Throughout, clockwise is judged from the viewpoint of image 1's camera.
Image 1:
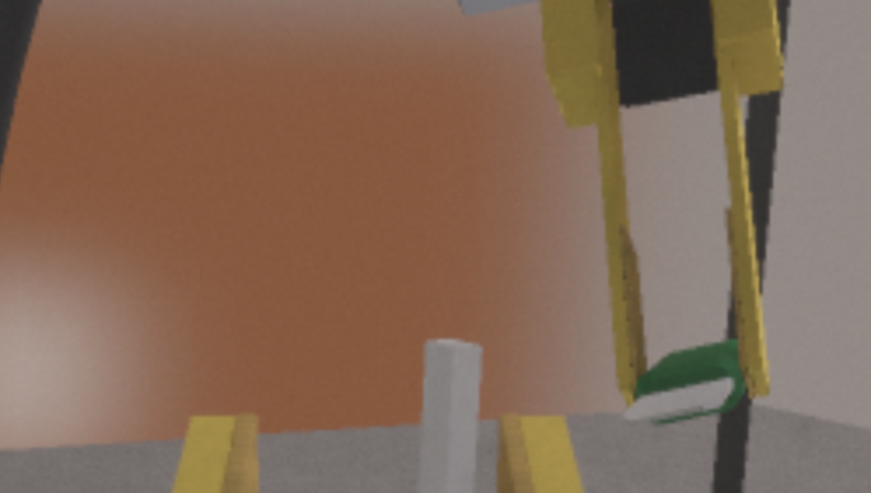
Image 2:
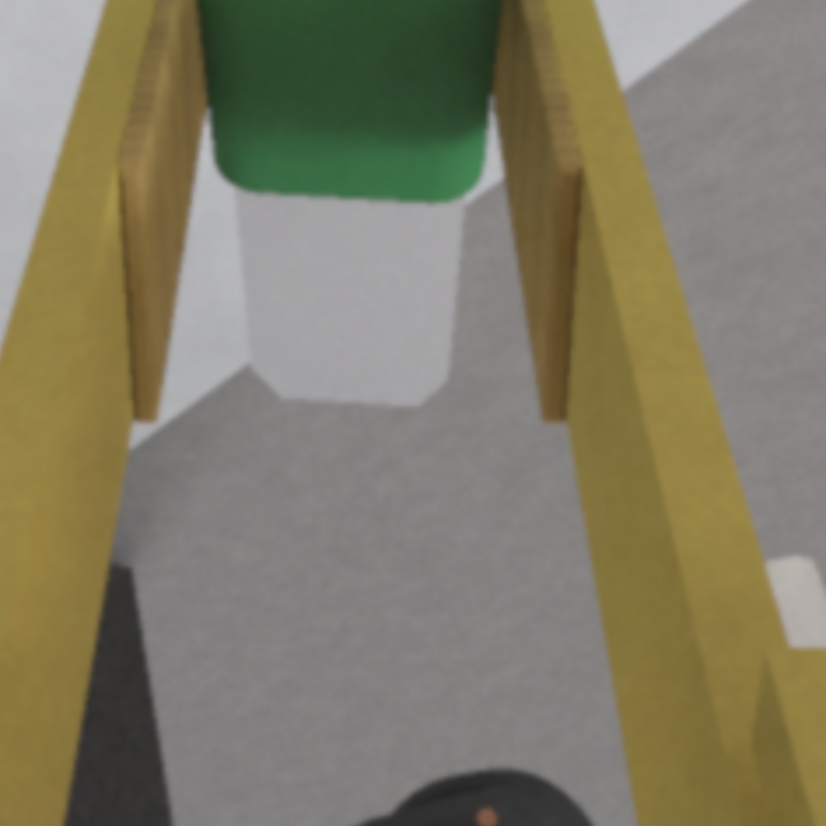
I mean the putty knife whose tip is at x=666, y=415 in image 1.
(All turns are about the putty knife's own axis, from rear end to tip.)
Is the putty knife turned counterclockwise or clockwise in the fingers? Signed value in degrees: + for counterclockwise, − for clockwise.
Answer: +4
